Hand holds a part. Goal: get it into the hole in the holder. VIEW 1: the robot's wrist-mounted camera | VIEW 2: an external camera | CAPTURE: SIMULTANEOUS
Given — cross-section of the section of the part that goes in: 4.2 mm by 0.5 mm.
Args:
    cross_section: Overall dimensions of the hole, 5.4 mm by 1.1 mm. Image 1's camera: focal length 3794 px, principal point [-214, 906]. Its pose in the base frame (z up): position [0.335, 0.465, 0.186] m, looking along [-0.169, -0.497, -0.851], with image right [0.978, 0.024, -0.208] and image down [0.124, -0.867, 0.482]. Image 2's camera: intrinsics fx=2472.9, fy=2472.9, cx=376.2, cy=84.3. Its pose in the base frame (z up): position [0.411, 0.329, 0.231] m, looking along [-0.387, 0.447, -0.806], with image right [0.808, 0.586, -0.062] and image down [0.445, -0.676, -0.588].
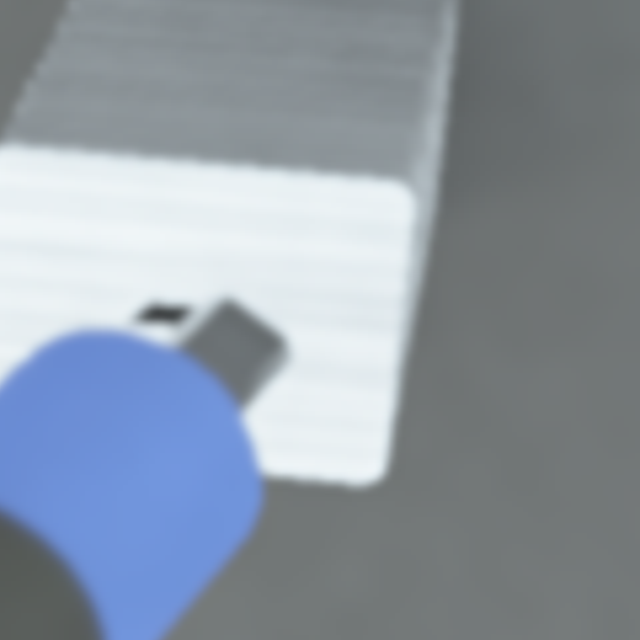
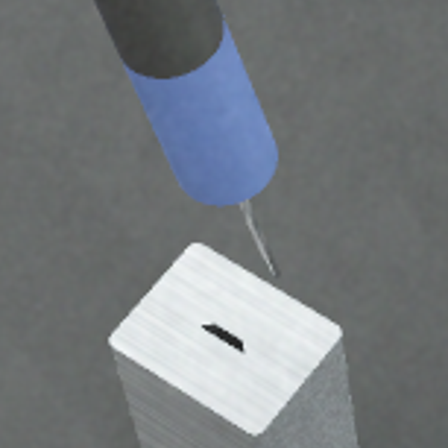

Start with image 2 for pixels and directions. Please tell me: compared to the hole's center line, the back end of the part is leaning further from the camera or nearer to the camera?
Further
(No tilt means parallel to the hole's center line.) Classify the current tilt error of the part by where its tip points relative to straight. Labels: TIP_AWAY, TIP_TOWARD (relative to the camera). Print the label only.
TIP_TOWARD
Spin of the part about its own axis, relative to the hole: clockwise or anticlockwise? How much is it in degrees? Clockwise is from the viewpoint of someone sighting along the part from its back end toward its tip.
Clockwise, 27.6 degrees
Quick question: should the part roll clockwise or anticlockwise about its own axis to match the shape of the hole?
Anticlockwise
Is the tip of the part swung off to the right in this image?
Yes.
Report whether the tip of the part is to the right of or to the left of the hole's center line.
Right
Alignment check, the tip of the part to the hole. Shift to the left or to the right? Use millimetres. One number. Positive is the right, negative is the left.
-5.4
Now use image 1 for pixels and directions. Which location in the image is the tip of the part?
[255, 321]
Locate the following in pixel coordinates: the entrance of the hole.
[188, 316]
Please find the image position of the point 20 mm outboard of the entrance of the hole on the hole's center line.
[125, 501]
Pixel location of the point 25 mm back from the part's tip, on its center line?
[25, 561]
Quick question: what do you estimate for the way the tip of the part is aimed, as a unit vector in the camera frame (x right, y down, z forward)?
[0.41, -0.45, 0.79]
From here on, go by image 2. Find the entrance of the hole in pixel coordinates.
[225, 336]
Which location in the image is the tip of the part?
[271, 264]
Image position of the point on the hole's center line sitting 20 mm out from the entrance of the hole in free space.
[199, 218]
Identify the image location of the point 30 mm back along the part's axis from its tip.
[171, 36]
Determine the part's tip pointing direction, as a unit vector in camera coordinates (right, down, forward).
[0.24, 0.66, 0.71]
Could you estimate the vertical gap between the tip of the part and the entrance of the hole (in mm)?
10.3 mm
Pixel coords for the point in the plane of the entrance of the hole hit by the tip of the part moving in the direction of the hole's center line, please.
[282, 323]
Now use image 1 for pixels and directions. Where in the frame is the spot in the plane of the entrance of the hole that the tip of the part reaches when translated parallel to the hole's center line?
[281, 234]
